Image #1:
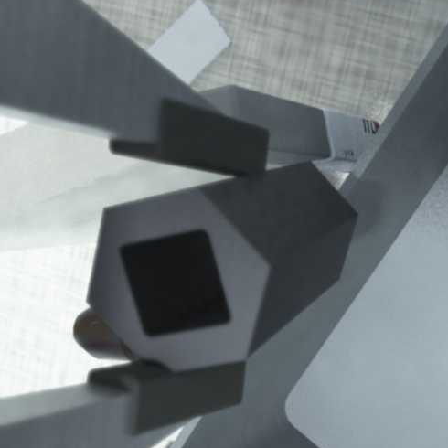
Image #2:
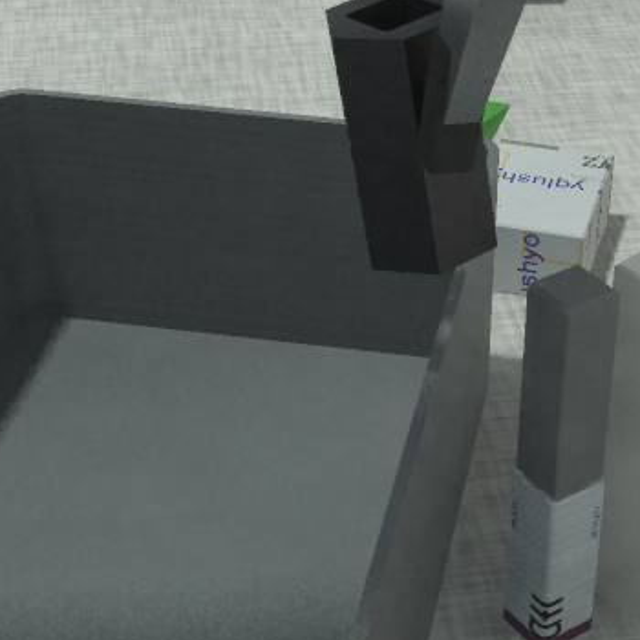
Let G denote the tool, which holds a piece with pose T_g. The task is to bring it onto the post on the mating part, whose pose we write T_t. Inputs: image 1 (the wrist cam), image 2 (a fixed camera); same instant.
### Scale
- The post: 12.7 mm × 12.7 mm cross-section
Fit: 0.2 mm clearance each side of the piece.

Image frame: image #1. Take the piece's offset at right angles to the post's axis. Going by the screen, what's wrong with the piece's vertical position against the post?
It's low
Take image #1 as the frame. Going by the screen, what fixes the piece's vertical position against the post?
Bring it higher
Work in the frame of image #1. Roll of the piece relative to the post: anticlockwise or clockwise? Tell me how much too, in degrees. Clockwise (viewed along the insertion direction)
Anticlockwise, 2°
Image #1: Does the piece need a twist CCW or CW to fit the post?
It needs a 2° twist CW.
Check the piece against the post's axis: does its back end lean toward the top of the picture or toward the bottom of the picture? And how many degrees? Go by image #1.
Down, 7°
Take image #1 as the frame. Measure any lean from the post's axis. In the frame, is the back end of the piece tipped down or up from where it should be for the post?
down
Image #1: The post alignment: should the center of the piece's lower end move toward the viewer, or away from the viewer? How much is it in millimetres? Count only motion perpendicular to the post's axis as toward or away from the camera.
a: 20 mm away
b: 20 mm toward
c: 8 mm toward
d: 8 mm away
a
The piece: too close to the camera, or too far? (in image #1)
Too close
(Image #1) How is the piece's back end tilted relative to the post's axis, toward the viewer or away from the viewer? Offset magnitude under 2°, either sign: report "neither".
Toward
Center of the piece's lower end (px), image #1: (292, 227)
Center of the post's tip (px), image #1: (209, 120)
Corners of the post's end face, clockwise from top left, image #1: (182, 99), (228, 88), (237, 142), (191, 151)
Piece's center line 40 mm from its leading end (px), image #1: (195, 274)
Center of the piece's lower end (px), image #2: (430, 242)
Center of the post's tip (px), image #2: (574, 285)
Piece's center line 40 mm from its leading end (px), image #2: (399, 42)
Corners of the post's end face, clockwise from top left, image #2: (533, 281), (578, 264), (615, 289), (570, 308)
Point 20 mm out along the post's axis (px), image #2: (581, 190)
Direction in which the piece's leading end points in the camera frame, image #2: [0.13, 0.83, 0.54]
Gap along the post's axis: 2 mm
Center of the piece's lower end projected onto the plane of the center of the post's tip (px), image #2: (430, 253)
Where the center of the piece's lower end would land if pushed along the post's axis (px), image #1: (298, 226)
